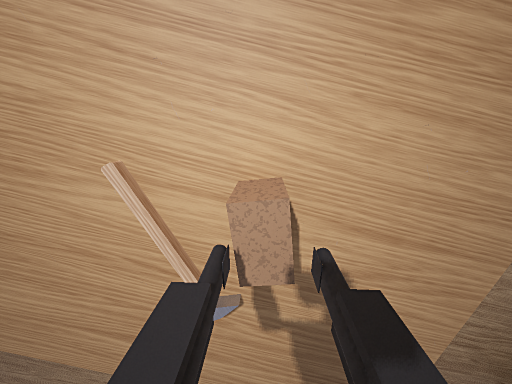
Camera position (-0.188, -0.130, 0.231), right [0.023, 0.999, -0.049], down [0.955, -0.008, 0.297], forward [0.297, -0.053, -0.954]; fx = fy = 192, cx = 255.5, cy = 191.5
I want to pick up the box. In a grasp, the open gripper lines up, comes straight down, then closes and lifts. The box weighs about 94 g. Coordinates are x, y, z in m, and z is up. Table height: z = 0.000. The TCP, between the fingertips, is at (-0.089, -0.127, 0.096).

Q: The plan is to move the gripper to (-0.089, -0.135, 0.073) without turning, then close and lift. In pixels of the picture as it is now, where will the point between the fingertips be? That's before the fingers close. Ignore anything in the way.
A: (261, 243)

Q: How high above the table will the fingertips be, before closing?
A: 0.073 m

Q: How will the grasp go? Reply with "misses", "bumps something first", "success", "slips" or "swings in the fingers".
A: success

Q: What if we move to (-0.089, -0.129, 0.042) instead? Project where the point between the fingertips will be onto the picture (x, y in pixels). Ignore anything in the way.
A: (267, 227)

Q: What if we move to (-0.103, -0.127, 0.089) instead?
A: (270, 238)
